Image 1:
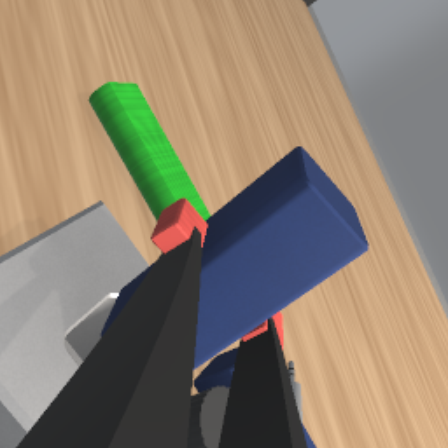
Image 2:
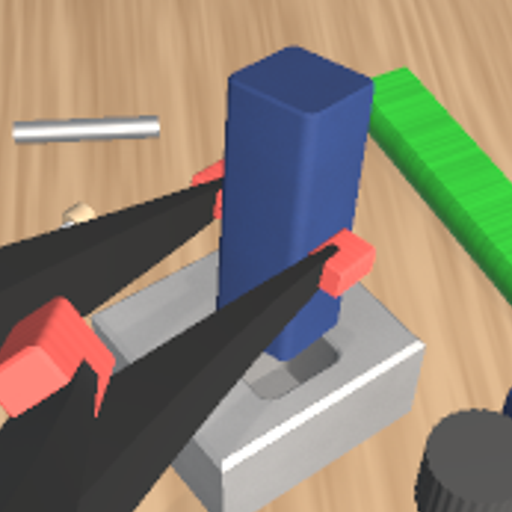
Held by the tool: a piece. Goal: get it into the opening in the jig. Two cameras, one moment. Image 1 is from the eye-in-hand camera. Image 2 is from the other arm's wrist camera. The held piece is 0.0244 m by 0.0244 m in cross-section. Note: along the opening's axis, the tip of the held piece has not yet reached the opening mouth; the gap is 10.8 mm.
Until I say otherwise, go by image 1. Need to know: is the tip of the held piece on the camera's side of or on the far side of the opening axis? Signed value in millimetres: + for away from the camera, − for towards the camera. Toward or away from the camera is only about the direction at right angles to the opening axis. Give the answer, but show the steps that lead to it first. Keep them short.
Image 1: tip at [143, 337], opening at [117, 348]
Image 2: tip at [277, 322], opening at [276, 347]
Let g be the gap along the axis, d the offset away from image 1's camera, and s the offset downward in image 1
s ≈ 0.3 mm
In image 1 it looks 7.3 mm out along the axis: 0.68 g + 0.73 d = 7.3
In image 2 it looks 0.0 mm across the axis (right is positive): 0.93 d + 0.36 s = 0.0
Solving: g = 10.9 mm, d = -0.1 mm
Answer: -0.1
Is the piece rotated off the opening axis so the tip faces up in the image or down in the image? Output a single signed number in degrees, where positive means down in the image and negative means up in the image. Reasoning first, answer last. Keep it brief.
Tip at [143, 337]
50 mm back along its center line: [278, 235]
If it were straight, that would be at [287, 268]
The difference has a component of 34.3 px up in the image
At about 4.1 px/mm, that's 34.3 / 4.1 = 8.4 mm
Its back end leans asin(8.4 / 50) = 10° that way, so its tip points down in the image
Answer: 10
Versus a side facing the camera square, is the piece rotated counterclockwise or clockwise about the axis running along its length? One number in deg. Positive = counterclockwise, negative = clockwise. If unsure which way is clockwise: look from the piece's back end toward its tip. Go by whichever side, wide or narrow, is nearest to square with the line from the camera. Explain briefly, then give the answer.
Across its tip, its midline runs from [111, 312] to [172, 360]
Square to the camera, that would run from [118, 304] to [167, 369]
So it's rolled about 23° counterclockwise
Answer: 23
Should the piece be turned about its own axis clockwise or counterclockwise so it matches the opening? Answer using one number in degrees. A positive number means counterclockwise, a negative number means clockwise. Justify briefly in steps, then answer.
Across its tip, its midline runs from [111, 312] to [172, 360]
Matched to the opening, that would run from [115, 307] to [170, 366]
So it's rolled about 14° counterclockwise
Answer: -14
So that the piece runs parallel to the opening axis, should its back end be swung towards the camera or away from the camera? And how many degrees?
towards, 7°
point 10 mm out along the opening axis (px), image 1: [141, 337]
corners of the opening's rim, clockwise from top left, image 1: [61, 339], [116, 291], [164, 355], [119, 412]
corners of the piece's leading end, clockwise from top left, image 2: [214, 322], [270, 284], [338, 321], [284, 363]
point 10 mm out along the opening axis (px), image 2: [277, 323]
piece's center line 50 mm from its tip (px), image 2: [295, 149]
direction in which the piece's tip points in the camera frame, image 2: [-0.09, 0.71, 0.70]
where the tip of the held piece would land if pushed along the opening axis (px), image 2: [276, 348]
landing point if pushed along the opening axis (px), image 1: [118, 349]
